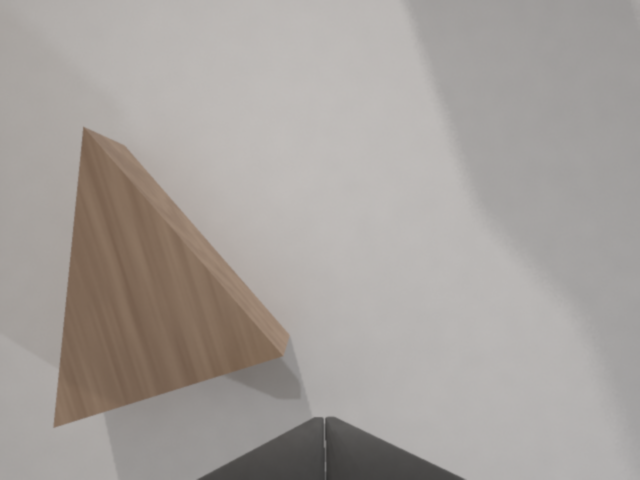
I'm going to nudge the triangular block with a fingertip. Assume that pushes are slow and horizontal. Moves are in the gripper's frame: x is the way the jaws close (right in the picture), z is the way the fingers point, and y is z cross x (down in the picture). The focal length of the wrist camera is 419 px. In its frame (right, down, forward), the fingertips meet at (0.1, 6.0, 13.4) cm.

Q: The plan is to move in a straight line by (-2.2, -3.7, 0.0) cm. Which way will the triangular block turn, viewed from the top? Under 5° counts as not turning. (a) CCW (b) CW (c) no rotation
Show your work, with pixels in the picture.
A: The push goes from (324, 425) to (252, 313).
In the picture, it goes mostly up.
The center of mass is at (157, 297). Projected to the push's height, it's at (162, 295).
The push's line passes right of the center of mass.
Pushing up, right of the center of mass, turns it counterclockwise.
Answer: a
